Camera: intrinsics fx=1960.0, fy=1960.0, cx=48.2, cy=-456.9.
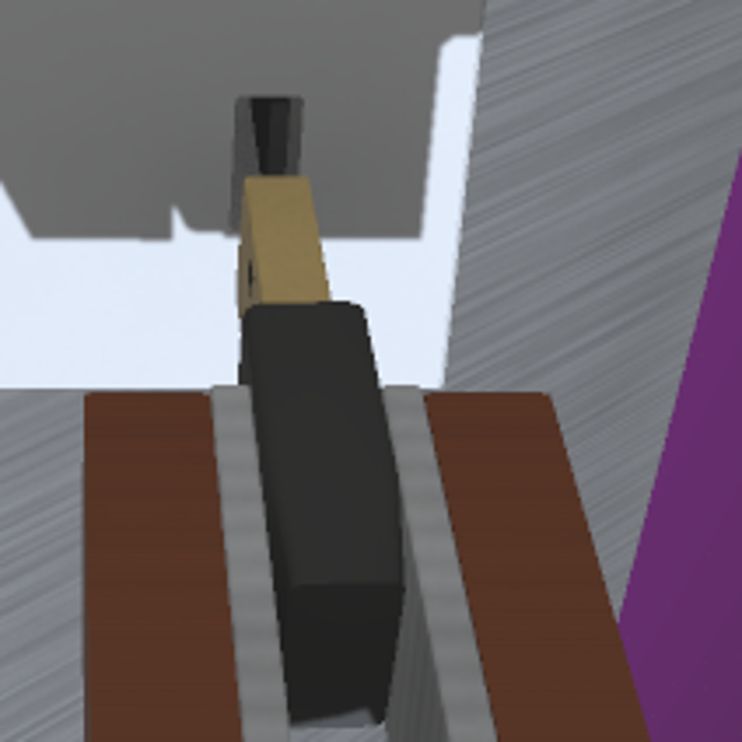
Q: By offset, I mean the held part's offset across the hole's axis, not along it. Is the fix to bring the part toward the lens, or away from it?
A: Toward the lens, 2.3 mm.

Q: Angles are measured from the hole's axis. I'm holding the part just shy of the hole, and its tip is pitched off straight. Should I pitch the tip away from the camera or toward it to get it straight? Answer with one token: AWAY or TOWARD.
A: AWAY
